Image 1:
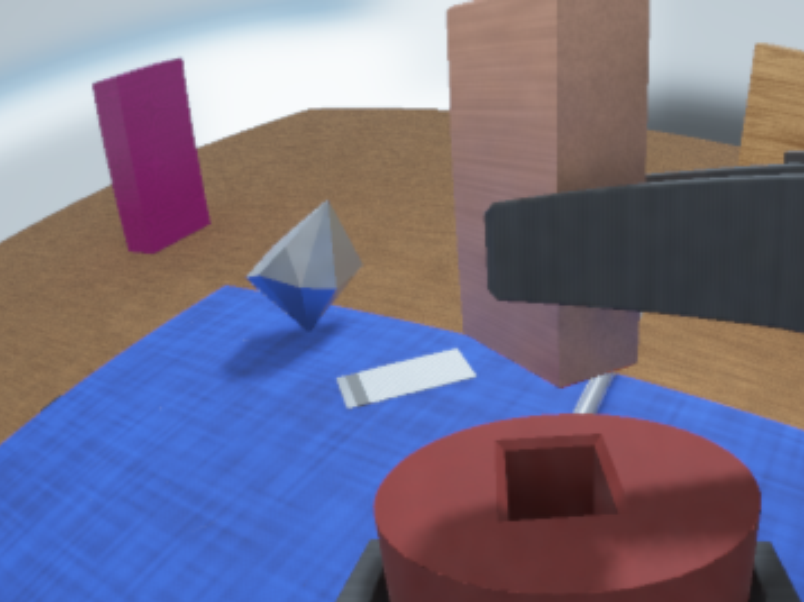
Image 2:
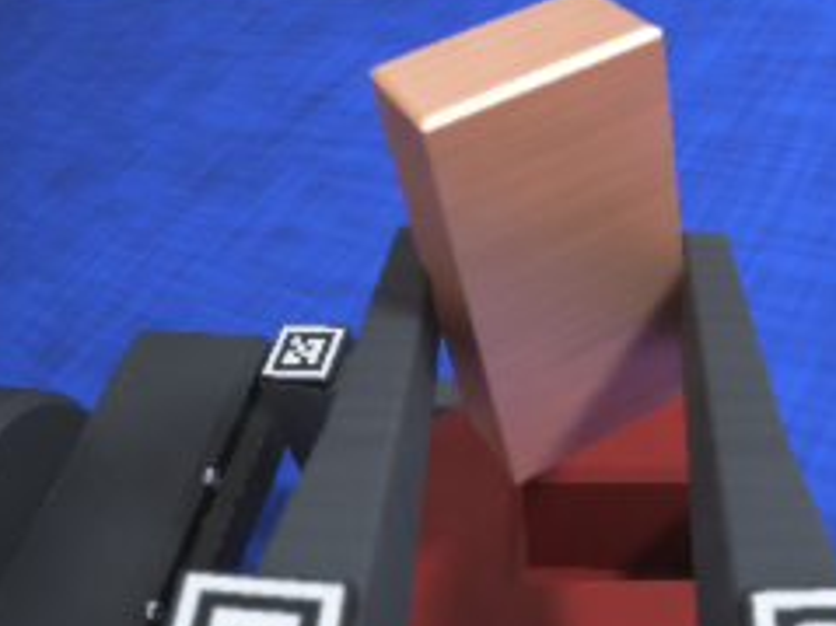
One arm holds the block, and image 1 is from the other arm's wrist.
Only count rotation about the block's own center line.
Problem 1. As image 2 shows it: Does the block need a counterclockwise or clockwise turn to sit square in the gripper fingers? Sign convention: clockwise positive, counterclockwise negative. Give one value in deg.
31
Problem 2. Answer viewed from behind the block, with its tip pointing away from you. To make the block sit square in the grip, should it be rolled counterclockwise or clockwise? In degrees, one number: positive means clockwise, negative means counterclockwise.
31
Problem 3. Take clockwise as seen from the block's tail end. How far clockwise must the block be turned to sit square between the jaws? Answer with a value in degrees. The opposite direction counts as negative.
31
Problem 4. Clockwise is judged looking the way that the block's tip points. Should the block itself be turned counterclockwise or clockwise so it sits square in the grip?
clockwise
